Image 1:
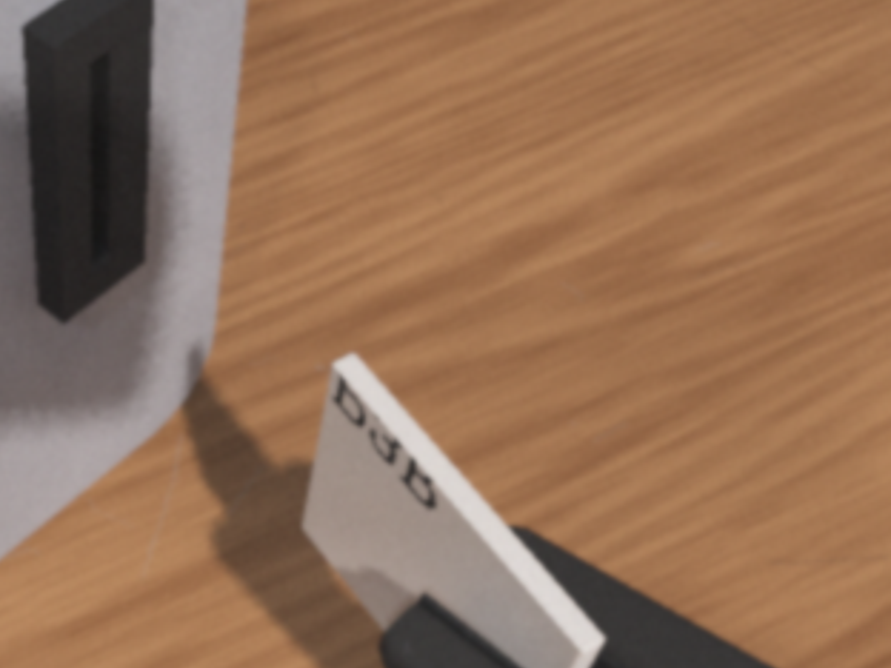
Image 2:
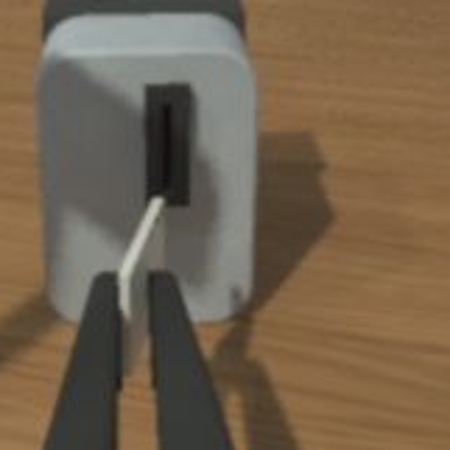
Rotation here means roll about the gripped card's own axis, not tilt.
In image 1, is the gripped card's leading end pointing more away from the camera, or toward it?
away
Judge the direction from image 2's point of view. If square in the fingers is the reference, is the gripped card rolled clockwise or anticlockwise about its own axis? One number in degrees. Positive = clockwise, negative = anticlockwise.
0
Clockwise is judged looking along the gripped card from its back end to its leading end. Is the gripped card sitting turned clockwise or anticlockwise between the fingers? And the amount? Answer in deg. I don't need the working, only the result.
0 deg
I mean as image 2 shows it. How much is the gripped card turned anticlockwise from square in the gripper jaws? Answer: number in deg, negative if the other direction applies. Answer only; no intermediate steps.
0
